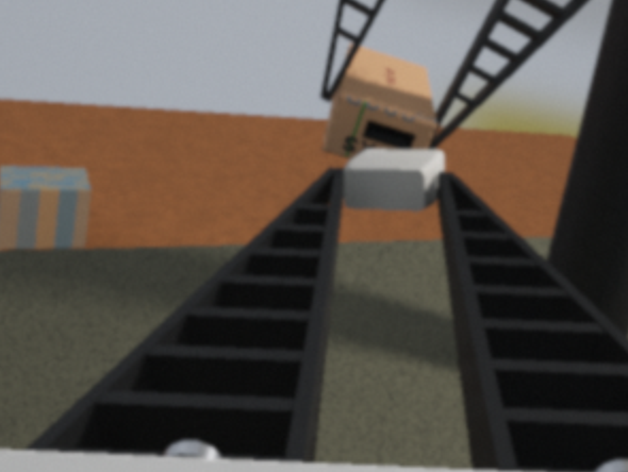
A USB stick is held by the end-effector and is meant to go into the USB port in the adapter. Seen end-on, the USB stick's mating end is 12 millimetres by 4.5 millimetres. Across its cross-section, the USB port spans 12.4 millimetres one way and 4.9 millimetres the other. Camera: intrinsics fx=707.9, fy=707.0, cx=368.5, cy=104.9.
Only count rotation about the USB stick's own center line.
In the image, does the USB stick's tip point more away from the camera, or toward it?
Away
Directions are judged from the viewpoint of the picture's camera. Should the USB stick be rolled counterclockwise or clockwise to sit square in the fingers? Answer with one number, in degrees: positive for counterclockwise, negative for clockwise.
-3.8
